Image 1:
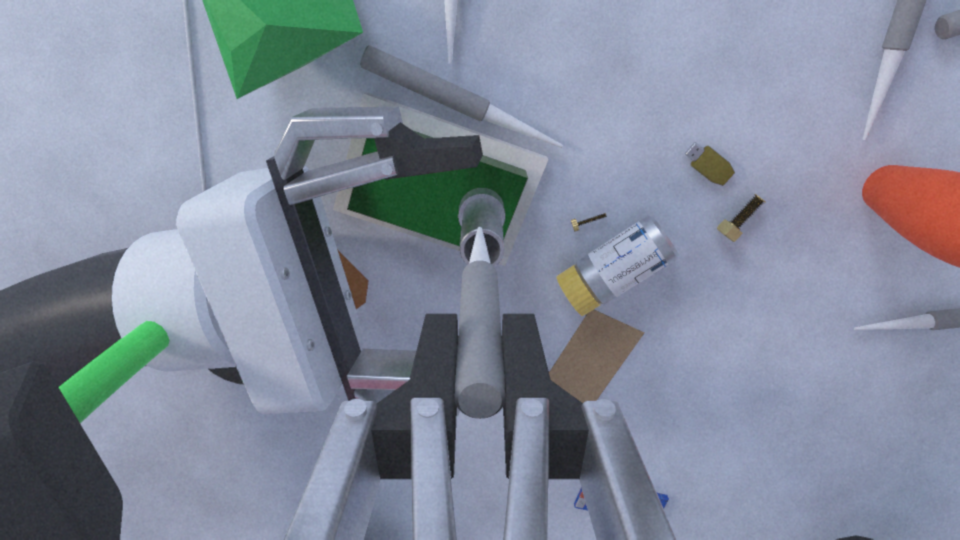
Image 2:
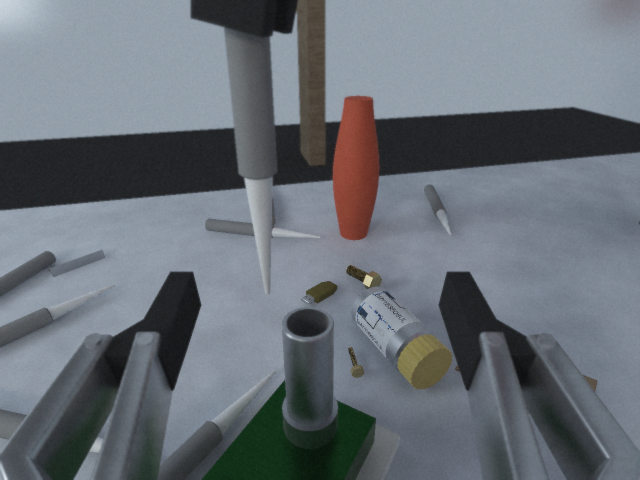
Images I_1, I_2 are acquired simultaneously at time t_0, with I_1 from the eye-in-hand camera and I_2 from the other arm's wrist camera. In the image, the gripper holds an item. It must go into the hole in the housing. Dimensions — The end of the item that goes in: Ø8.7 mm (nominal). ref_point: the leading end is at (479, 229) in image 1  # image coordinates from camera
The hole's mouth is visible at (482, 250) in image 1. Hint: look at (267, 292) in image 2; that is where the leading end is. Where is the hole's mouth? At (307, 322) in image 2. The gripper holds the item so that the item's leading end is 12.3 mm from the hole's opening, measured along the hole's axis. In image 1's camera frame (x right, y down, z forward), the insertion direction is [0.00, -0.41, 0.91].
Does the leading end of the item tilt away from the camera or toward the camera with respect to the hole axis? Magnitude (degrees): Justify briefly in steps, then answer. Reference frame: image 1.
If it were straight, the item would be seen about 20° from end-on
It's seen about 20° from end-on
Its tail end leans 20 - 20 = 0°
=> 0°
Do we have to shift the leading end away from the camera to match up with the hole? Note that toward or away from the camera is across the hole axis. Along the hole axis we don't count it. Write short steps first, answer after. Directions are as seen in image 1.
Image 1: leading end at (479, 229), hole at (482, 250)
Image 2: leading end at (267, 292), hole at (307, 322)
Let g be the gap along the axis, d the offset away from image 1's camera, and s the offset to the right in image 1
s ≈ -0.9 mm
In image 1 it looks -8.5 mm out along the axis: 0.38 g + 0.93 d = -8.5
In image 2 it looks 10.8 mm out along the axis: 0.77 g - 0.14 d + 0.63 s = 10.8
Solving: g = 12.2 mm, d = -14.1 mm
=> yes
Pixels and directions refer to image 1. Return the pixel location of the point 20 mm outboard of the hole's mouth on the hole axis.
(482, 269)
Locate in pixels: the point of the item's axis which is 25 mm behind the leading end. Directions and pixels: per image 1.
(479, 253)
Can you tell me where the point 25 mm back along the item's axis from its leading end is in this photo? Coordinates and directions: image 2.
(262, 230)
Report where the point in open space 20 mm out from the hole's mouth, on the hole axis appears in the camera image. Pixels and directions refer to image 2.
(306, 276)
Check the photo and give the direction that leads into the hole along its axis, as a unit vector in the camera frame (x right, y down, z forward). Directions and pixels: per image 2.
[0.01, 0.88, 0.48]
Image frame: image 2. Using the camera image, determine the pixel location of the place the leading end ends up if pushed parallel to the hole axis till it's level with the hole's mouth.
(270, 319)
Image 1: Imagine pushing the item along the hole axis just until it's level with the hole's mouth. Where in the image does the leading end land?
(479, 219)
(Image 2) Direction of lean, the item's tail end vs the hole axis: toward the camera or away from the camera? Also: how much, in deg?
0°
